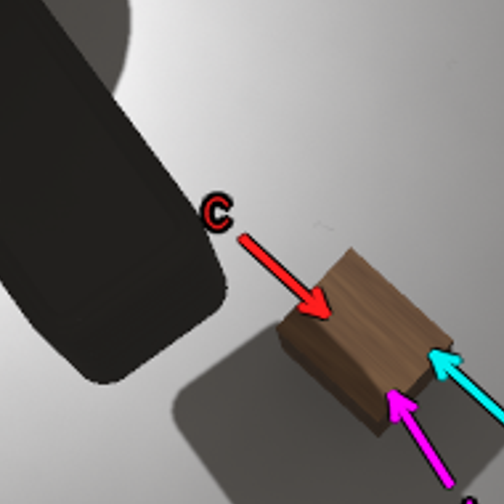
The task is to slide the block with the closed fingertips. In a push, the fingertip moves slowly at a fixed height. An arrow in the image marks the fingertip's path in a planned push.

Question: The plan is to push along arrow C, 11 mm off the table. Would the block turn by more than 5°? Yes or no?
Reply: No
